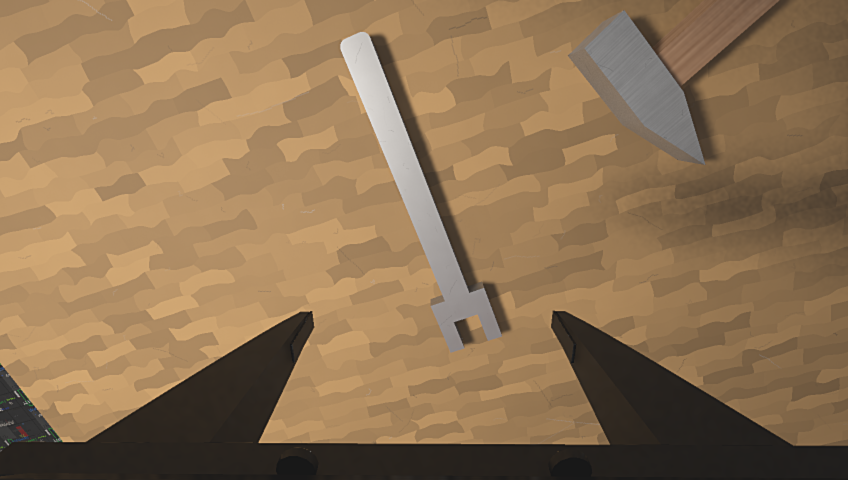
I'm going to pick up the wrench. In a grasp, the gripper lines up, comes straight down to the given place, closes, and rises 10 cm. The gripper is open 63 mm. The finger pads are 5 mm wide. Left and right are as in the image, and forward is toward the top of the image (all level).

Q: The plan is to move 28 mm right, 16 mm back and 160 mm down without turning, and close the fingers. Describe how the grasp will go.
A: A finger hits the wrench on the way in.
